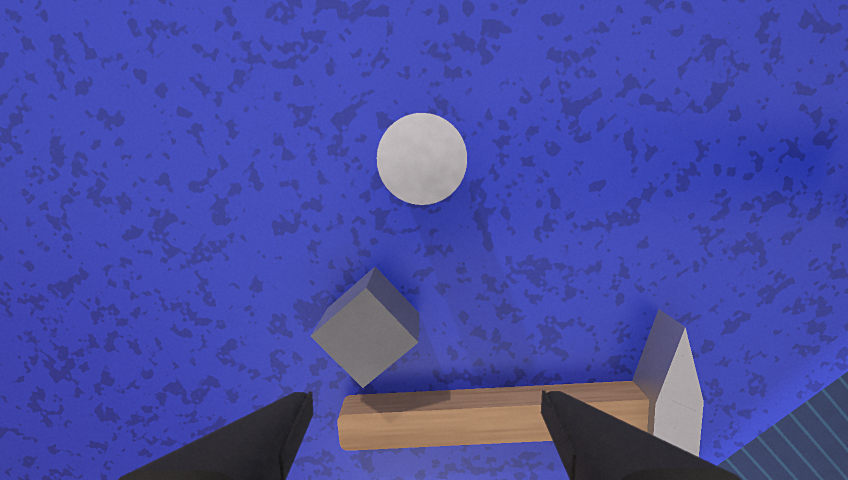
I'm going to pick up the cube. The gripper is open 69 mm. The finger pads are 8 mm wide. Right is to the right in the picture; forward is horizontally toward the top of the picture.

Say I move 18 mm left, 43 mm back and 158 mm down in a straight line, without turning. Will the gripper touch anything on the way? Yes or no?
Yes
